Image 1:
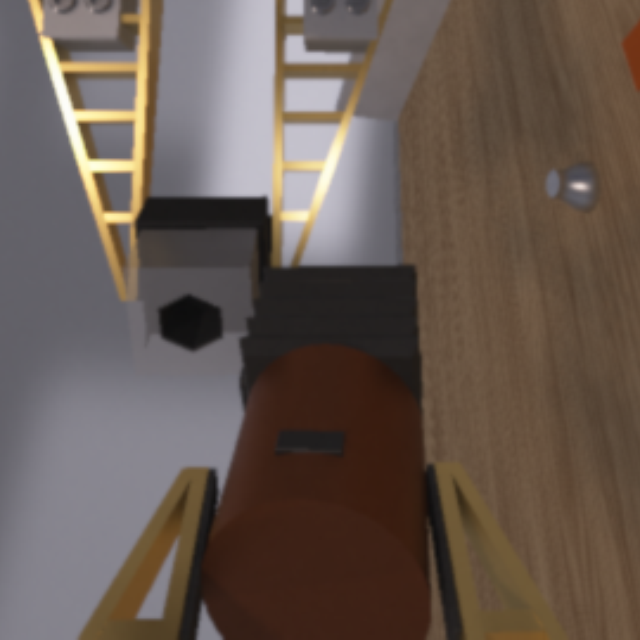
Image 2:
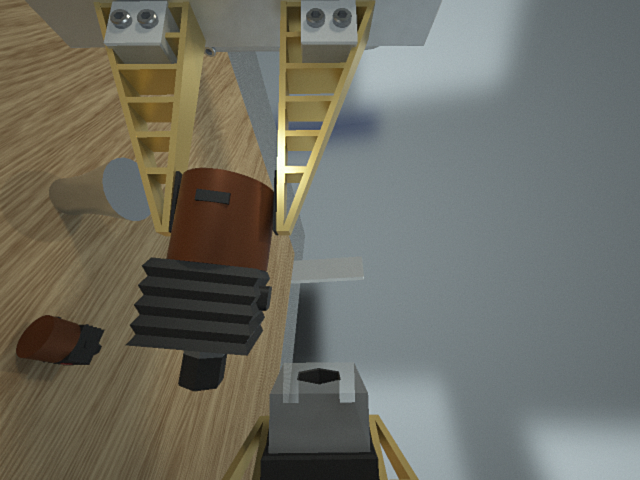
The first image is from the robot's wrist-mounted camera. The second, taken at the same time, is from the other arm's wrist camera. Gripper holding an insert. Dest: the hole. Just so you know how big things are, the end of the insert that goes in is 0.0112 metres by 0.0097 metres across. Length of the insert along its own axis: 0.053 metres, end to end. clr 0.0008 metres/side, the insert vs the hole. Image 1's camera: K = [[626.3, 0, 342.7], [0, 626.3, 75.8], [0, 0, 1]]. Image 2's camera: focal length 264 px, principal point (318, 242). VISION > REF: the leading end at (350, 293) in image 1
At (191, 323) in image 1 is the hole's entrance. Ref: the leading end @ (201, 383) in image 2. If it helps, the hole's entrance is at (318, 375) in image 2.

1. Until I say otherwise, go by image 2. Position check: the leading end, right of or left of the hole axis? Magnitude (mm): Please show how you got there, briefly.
Leading end at (201, 383), hole at (318, 375)
Gap along the axis ≈ 0.7 mm
Pushed straight in, it lands at (201, 386)
Its miss has a component of 117.5 px left
Scale that way ≈ 3.74 px/mm
Offset = 117.5 / 3.74 = 31.4 mm
Final answer: 31.4 mm left

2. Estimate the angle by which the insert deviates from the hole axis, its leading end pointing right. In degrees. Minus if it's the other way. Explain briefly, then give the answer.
Leading end at (201, 383)
50 mm back along its center line: (231, 199)
If it were straight, that would be at (212, 198)
The difference has a component of 20.2 px right
At about 3.64 px/mm, that's 20.2 / 3.64 = 5.5 mm
Its rear end leans asin(5.5 / 50) = 6° that way, so its leading end points left
Final answer: -6

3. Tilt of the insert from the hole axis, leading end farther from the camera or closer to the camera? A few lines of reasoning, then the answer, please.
Leading end at (201, 383)
50 mm back along its center line: (231, 199)
If it were straight, that would be at (212, 198)
The difference has a component of 1.8 px closer to the camera
At about 1.22 px/mm, that's 1.8 / 1.22 = 1.5 mm
Its rear end leans asin(1.5 / 50) = 2° that way, so its leading end points farther from the camera
Final answer: Farther

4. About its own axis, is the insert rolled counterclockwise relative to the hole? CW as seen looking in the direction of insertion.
Yes
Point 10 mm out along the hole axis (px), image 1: (179, 362)
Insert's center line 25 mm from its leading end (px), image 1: (337, 399)
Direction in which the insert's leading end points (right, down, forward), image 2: [-0.11, 0.98, -0.15]
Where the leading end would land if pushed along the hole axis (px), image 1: (350, 290)
